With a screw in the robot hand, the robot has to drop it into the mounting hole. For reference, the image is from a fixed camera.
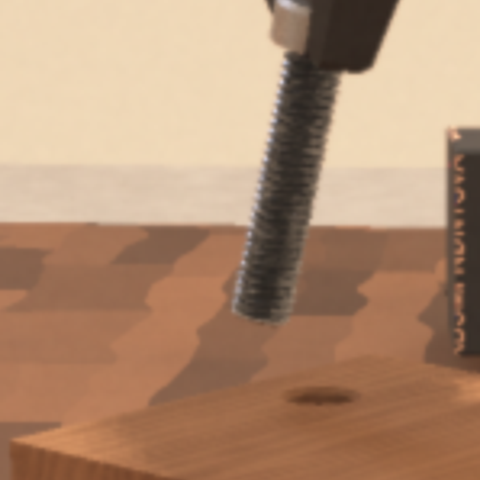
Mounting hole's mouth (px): [320, 395]
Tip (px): [260, 315]
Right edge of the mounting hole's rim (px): [355, 395]
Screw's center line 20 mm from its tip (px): [290, 169]
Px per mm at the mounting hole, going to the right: 7.7
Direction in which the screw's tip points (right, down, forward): [-0.23, 0.90, 0.36]
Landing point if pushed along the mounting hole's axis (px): [261, 399]

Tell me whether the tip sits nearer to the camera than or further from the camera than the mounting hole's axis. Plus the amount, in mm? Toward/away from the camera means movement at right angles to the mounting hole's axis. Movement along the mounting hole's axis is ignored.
Nearer, 1.6 mm

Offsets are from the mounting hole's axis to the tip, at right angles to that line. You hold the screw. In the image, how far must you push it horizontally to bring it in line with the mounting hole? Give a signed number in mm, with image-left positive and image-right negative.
-7.7 mm

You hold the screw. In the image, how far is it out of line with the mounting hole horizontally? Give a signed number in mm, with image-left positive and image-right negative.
+7.7 mm

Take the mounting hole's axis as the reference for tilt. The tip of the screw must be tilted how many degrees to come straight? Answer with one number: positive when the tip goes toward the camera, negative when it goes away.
+7°

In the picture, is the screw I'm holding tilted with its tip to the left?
Yes

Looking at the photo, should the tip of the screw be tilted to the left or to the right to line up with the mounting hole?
To the right.
